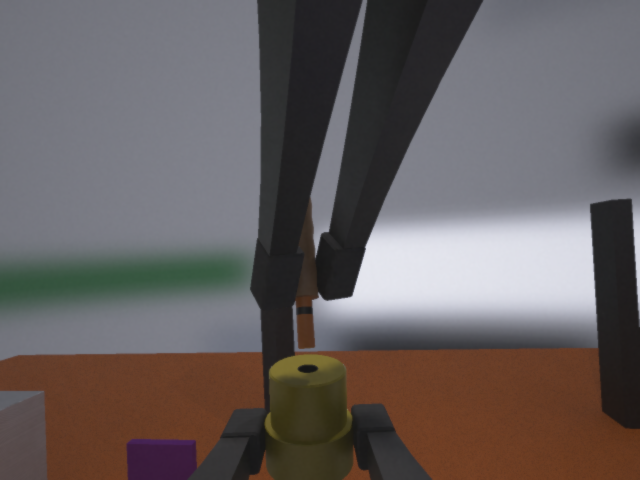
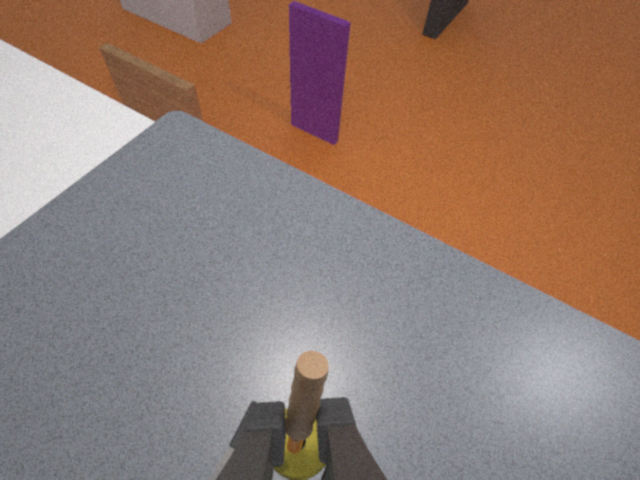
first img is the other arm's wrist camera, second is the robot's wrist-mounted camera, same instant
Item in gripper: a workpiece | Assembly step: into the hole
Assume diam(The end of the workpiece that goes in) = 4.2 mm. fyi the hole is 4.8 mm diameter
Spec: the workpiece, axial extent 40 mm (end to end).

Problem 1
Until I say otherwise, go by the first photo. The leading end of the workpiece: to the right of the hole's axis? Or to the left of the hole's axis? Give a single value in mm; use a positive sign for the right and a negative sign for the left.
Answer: -0.2
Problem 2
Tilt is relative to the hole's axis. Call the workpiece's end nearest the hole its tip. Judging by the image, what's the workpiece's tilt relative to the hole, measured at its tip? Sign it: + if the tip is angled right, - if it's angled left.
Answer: 2°
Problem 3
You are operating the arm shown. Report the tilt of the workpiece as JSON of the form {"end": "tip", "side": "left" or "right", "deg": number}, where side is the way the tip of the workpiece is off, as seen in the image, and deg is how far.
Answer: {"end": "tip", "side": "right", "deg": 2}
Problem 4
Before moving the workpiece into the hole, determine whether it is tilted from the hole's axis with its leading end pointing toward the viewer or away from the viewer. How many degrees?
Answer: 25 deg toward
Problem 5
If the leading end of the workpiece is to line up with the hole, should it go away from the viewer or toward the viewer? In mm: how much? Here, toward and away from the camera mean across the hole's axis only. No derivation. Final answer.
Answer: 1.6 mm away
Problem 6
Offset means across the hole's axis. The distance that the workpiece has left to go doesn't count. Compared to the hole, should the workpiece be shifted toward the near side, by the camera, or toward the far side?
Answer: Toward the far side, 1.6 mm.
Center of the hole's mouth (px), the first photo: (307,368)
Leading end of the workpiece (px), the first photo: (306,347)
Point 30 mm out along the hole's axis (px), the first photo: (305,247)
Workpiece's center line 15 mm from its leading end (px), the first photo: (303,287)
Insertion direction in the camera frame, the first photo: [0.02, 0.99, 0.10]
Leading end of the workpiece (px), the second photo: (294,446)
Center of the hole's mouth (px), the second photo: (297,441)
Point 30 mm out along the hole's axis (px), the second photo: (293,439)
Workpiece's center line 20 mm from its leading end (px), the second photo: (302,410)
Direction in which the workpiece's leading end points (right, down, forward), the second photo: [-0.14, 0.77, 0.63]
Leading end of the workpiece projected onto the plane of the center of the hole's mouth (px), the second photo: (294,446)
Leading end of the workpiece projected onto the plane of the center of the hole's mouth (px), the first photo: (307,371)
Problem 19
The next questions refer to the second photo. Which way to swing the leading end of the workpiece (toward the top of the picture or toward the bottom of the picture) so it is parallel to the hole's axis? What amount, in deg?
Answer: 24 deg up
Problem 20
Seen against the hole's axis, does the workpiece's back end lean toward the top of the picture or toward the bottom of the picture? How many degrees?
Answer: 24 deg up
